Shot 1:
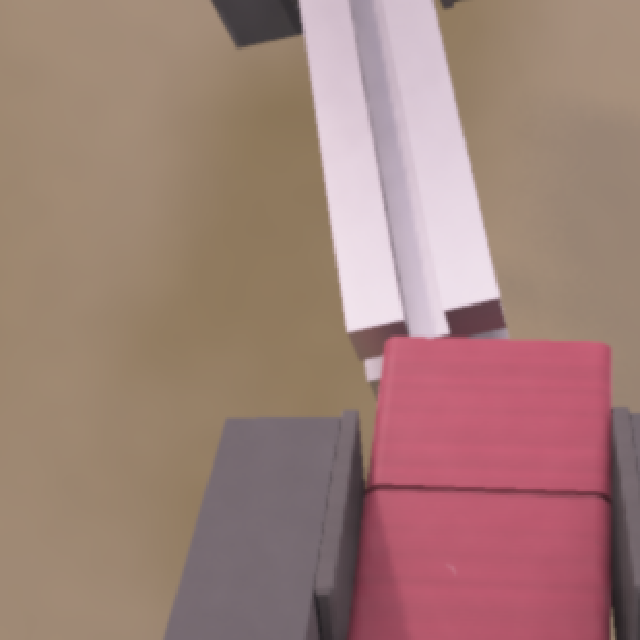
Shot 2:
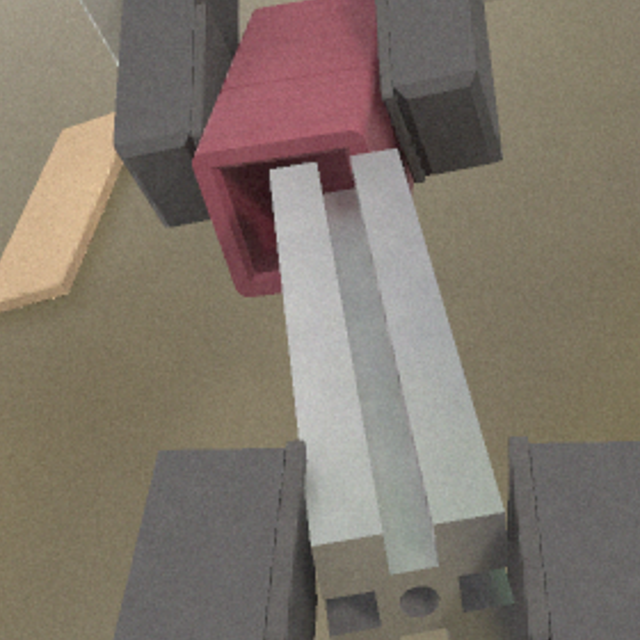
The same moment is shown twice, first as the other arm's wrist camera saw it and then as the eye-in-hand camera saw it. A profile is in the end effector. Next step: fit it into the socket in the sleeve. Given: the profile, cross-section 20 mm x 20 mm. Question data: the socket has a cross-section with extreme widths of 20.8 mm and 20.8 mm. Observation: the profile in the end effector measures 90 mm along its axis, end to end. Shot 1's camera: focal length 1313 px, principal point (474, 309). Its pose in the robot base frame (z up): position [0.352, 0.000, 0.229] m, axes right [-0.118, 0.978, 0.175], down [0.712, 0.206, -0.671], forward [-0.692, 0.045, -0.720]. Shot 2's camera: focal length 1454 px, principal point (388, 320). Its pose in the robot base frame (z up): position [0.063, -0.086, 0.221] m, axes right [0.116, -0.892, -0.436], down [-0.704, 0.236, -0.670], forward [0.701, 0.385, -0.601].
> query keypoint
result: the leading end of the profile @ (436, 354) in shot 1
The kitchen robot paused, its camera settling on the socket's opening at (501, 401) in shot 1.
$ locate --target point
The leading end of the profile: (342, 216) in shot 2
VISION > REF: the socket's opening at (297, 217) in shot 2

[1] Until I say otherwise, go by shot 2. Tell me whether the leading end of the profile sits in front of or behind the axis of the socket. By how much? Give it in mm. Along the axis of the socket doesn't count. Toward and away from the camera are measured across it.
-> in front, 6 mm
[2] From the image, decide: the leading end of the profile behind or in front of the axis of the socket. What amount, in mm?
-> in front, 6 mm
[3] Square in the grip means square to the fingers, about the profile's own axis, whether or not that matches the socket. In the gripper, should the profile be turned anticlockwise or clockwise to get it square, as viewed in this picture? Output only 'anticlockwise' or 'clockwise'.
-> clockwise
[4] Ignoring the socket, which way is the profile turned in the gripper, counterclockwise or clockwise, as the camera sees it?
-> It's turned counterclockwise in the gripper.
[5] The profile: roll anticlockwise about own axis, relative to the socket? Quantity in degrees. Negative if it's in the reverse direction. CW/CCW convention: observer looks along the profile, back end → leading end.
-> -5.7
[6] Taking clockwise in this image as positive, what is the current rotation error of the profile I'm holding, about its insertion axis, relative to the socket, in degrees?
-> +5.7°
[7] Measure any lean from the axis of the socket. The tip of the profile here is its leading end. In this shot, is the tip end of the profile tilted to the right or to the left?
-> It's tilted to the left.
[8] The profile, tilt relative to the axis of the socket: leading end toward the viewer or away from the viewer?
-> away
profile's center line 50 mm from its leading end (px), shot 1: (386, 87)
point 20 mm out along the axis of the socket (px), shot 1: (508, 282)
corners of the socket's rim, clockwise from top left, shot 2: (218, 172), (343, 154), (373, 261), (254, 277)
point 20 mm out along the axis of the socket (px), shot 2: (277, 289)
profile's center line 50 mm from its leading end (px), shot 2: (377, 392)
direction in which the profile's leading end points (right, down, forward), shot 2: [-0.12, -0.51, 0.85]
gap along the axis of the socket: 6 mm
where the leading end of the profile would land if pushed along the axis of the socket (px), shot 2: (346, 197)
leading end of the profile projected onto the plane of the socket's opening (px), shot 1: (432, 389)
